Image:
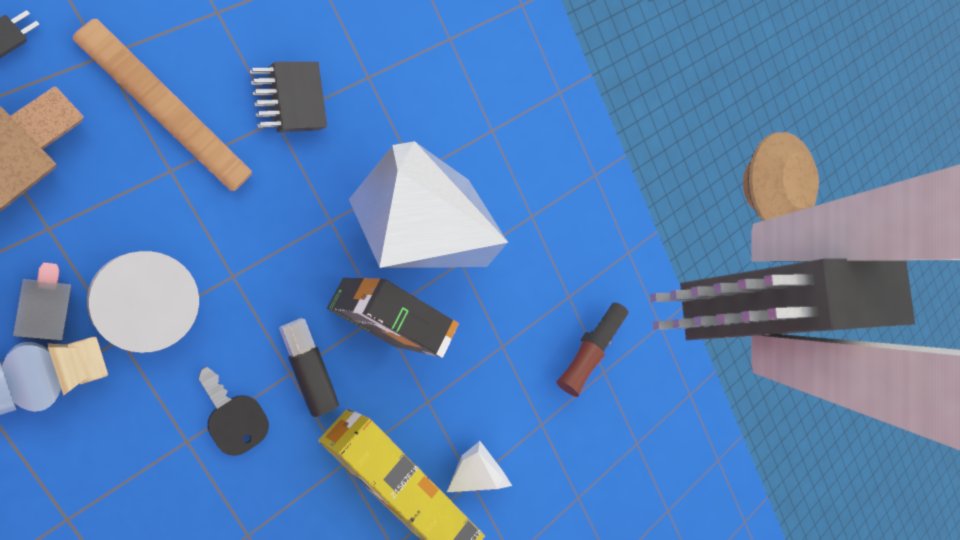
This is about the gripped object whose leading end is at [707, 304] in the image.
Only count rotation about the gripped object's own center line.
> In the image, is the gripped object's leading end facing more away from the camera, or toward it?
toward

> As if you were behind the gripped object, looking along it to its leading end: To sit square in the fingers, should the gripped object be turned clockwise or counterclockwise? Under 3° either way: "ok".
counterclockwise
